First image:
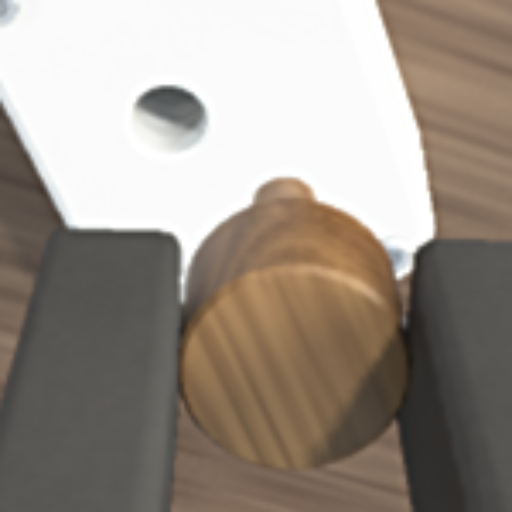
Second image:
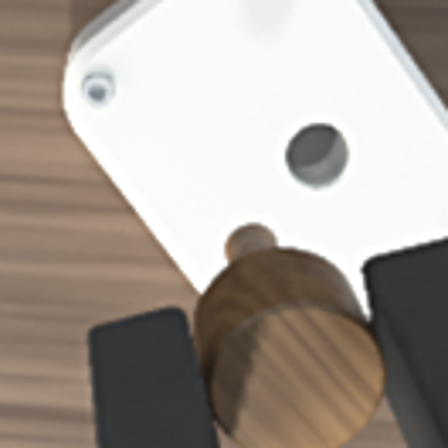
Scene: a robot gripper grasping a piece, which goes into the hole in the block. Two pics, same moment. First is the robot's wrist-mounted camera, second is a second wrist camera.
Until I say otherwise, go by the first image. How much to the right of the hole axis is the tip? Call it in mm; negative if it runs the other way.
+12.1

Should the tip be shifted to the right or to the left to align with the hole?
left

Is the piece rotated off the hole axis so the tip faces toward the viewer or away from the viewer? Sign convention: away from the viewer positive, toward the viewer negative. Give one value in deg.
+10

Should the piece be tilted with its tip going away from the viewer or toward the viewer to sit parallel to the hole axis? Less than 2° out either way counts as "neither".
toward

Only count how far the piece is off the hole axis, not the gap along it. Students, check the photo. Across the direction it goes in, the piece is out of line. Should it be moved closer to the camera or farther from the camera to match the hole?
Farther
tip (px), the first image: (284, 208)
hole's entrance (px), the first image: (168, 123)
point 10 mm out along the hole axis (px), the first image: (163, 171)
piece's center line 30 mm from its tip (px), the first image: (293, 362)
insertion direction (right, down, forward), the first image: [0.05, -0.64, 0.77]
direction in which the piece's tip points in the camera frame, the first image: [0.05, -0.50, 0.87]
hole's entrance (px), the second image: (318, 154)
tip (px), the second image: (251, 247)
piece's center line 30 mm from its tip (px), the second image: (293, 375)
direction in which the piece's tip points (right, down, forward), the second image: [0.00, -0.48, 0.88]
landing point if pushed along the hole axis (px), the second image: (233, 203)
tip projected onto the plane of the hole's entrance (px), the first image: (281, 97)
